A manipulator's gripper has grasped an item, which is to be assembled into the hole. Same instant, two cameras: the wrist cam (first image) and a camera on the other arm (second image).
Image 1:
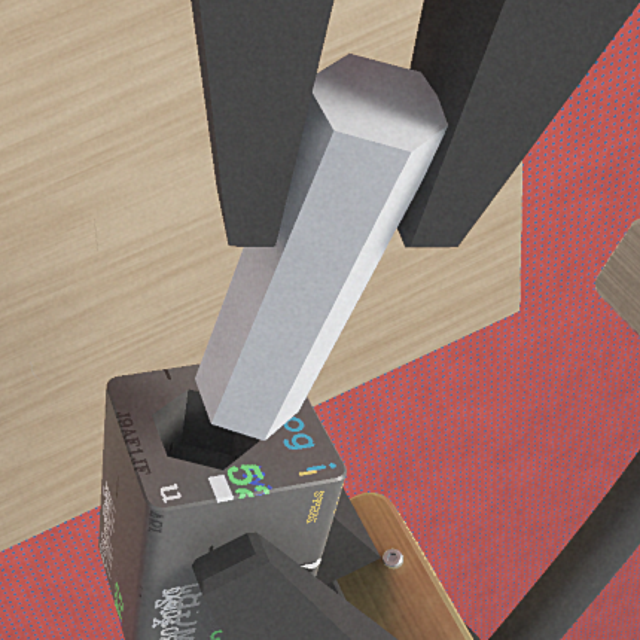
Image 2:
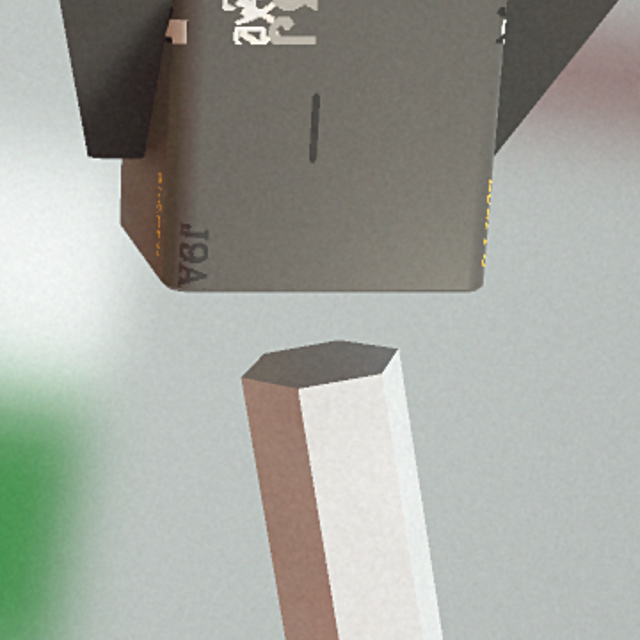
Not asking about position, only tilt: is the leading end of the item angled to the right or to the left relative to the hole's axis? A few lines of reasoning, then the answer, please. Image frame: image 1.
Leading end at [246, 394]
50 mm back along its center line: [342, 182]
If it were straight, that would be at [293, 138]
The difference has a component of 53.8 px to the right
At about 7.82 px/mm, that's 53.8 / 7.82 = 6.9 mm
Its back end leans asin(6.9 / 50) = 8° that way, so its leading end points to the left
Final answer: Left

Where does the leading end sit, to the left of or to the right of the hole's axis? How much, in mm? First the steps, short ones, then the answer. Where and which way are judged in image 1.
Leading end at [246, 394], hole at [204, 428]
Gap along the axis ≈ 12.3 mm
Pushed straight in, it lands at [237, 443]
Its miss has a component of 34.5 px to the right
Scale that way ≈ 5.77 px/mm
Offset = 34.5 / 5.77 = 6.0 mm
Final answer: Right, 6.0 mm

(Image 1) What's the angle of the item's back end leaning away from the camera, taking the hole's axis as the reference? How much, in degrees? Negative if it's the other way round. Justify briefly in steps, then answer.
Leading end at [246, 394]
50 mm back along its center line: [342, 182]
If it were straight, that would be at [293, 138]
The difference has a component of 29.8 px nearer to the camera
At about 4.09 px/mm, that's 29.8 / 4.09 = 7.3 mm
Its back end leans asin(7.3 / 50) = 8° that way, so its leading end points further from the camera
Final answer: -8

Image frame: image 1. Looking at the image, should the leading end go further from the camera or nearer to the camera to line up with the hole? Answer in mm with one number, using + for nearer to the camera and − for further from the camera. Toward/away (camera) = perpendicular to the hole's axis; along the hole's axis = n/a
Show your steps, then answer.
Image 1: leading end at [246, 394], hole at [204, 428]
Image 2: leading end at [319, 363], hole at [274, 247]
Let g be the gap along the axis, d the offset away from image 1's camera, and s the offset to the right in image 1
s ≈ 6.0 mm
In image 1 it looks 6.6 mm out along the axis: 0.67 g + 0.74 d - 0.02 s = 6.6
In image 2 it looks 12.7 mm out along the axis: 0.98 g + 0.14 d + 0.15 s = 12.7
Solving: g = 12.3 mm, d = -2.1 mm
Final answer: -2.1

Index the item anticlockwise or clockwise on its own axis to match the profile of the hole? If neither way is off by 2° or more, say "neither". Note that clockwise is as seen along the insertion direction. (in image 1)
neither

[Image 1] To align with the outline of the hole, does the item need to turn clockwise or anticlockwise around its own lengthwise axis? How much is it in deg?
Clockwise, 1°
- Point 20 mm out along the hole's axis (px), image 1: [216, 347]
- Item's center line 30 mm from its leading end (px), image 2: [359, 612]
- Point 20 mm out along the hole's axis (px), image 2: [265, 414]
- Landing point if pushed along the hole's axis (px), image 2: [325, 256]

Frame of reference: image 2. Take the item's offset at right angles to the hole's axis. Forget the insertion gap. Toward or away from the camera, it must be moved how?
Away from the camera

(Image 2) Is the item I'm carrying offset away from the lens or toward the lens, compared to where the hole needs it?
It's offset toward the lens.

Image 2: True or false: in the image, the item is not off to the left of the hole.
True

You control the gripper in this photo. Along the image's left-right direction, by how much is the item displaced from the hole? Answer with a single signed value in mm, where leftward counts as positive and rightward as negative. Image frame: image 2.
-5.6 mm
